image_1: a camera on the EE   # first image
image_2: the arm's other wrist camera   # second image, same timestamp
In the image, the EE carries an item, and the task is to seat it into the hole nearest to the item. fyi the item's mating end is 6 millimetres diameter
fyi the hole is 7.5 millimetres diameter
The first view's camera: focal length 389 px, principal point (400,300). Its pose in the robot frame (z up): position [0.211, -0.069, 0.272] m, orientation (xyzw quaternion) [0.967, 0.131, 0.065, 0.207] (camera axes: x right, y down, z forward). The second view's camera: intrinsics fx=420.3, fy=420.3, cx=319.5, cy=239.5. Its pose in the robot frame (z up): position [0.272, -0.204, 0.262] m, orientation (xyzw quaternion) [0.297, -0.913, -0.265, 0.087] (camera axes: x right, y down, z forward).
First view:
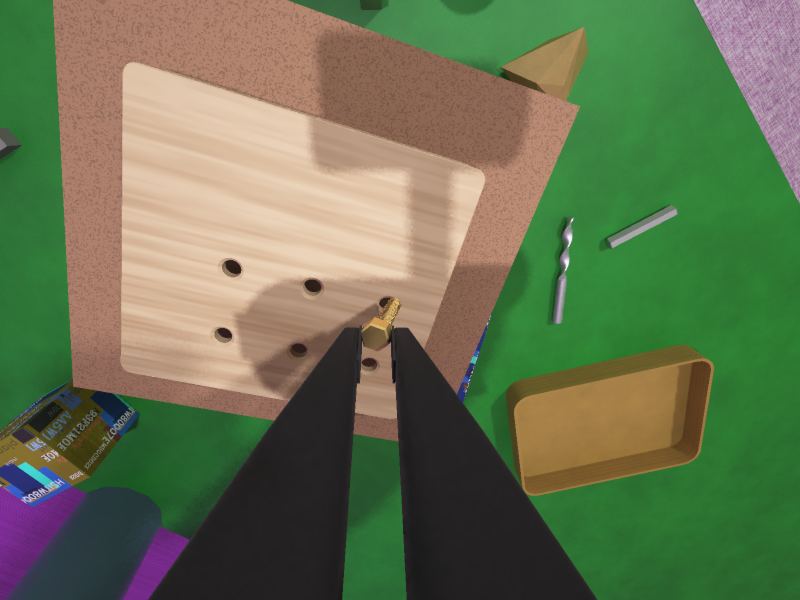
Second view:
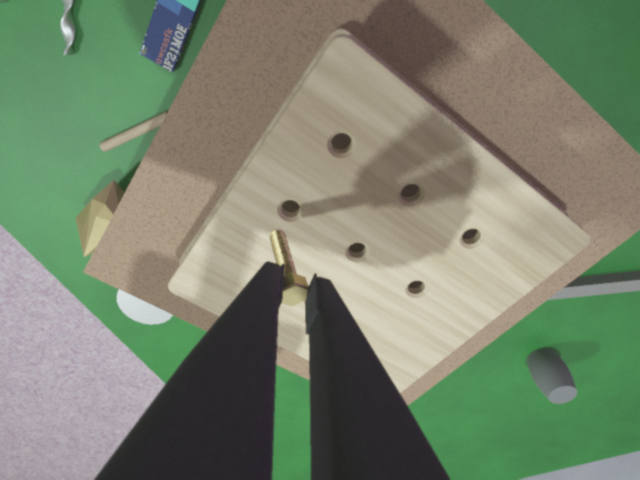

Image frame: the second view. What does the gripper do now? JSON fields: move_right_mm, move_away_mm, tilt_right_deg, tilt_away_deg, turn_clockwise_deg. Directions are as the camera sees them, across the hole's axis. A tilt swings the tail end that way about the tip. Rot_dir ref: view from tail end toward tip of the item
{"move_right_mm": 3.5, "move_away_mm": -5.2, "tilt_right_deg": -15, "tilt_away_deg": -6, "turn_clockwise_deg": 0}
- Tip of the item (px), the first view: (394,304)
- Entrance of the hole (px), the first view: (387,306)
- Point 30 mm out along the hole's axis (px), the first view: (390,342)
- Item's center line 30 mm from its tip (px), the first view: (374,338)
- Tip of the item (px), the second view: (277,235)
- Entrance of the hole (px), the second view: (290,210)
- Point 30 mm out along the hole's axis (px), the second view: (285,255)
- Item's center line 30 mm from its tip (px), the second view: (293,296)
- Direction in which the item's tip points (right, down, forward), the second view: [-0.24, -0.64, 0.73]
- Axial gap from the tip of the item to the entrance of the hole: 10.5 mm
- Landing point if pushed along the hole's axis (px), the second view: (279,220)
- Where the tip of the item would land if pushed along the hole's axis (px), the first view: (393,293)
